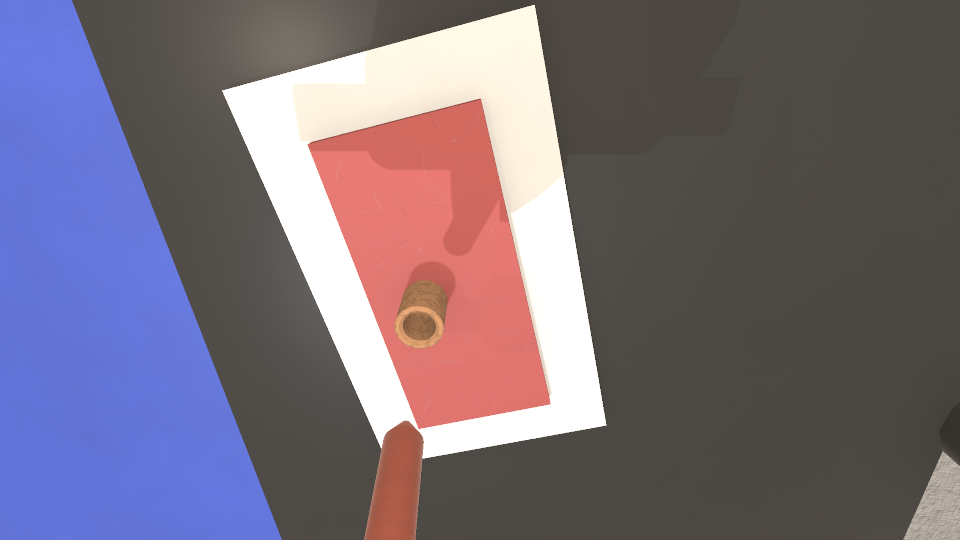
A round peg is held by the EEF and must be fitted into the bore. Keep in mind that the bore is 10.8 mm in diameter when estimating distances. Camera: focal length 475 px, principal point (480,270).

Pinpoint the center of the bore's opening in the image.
(418,328)
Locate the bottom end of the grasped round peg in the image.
(406,424)
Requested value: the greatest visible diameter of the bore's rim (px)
33 px
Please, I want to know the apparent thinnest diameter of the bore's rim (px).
28 px
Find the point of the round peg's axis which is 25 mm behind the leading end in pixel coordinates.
(393,511)
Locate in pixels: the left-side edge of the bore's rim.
(402,325)
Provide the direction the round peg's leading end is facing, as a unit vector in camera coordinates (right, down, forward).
[-0.04, -0.42, 0.91]
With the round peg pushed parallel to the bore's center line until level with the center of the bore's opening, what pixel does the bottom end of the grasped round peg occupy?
(423,337)
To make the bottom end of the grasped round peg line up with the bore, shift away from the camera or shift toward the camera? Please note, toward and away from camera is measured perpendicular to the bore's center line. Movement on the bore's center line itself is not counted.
Toward
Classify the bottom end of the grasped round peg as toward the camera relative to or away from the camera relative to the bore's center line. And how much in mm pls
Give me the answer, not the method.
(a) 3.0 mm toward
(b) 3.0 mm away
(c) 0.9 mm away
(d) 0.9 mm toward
b
